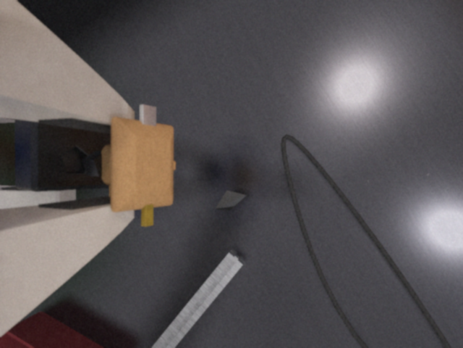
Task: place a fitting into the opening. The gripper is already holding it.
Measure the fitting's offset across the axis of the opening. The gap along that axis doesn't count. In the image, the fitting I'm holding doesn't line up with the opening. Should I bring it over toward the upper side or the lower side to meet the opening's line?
upper
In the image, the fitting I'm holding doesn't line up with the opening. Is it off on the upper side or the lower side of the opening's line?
lower
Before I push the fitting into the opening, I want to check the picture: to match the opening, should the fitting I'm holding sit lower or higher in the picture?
higher
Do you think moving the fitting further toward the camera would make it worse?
No
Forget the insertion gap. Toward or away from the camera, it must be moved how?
Toward the camera
